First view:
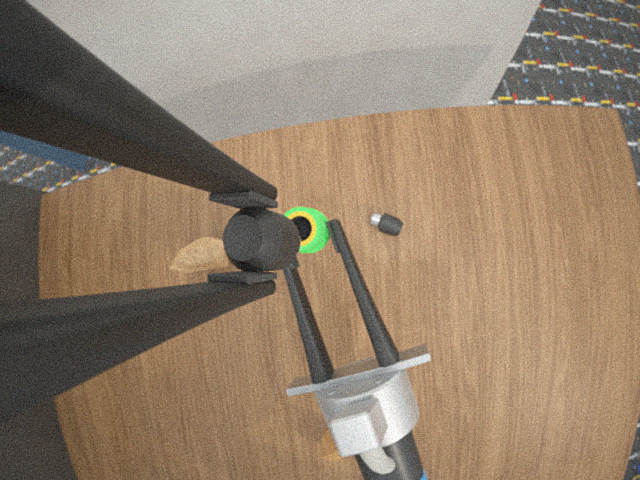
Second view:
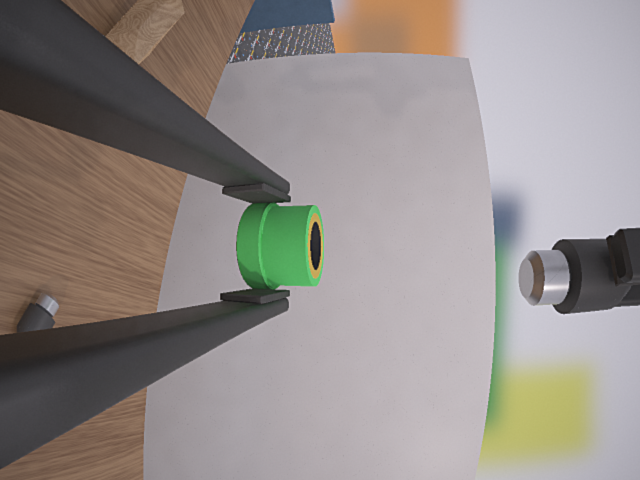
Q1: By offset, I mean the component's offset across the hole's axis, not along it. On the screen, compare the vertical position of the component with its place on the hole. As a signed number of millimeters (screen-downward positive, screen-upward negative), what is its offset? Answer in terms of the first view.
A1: +9.2 mm
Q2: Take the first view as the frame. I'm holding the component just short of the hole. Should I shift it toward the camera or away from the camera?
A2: I should shift it away from the camera.
